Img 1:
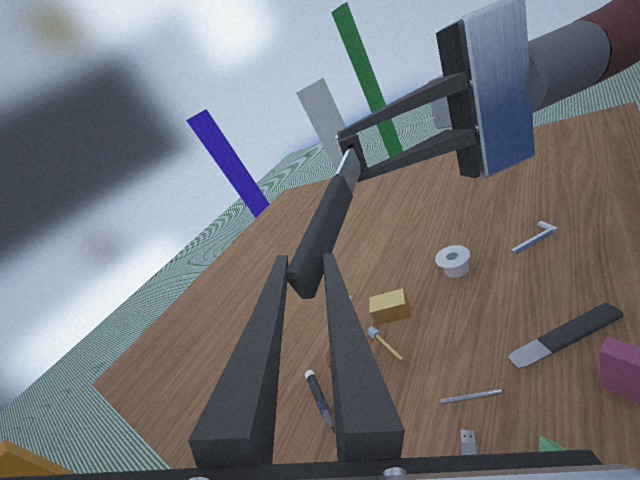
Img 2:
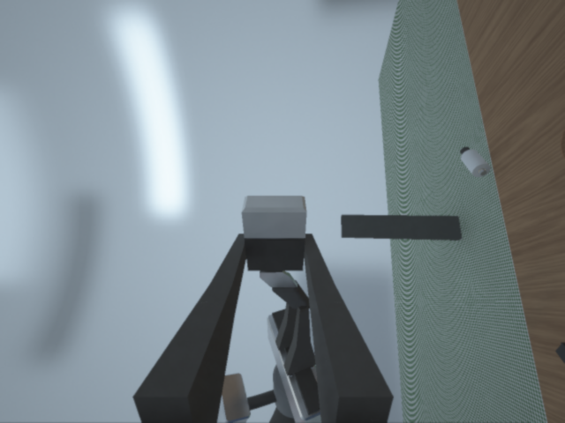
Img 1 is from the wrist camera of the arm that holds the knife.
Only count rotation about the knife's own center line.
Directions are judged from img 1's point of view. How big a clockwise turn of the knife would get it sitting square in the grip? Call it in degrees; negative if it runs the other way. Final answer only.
28
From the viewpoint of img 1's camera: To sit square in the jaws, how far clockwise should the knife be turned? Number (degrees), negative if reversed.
28
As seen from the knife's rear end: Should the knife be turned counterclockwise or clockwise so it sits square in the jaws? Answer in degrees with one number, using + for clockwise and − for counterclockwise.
28
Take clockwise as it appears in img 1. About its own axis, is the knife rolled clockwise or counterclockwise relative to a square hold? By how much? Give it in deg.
counterclockwise, 28 degrees
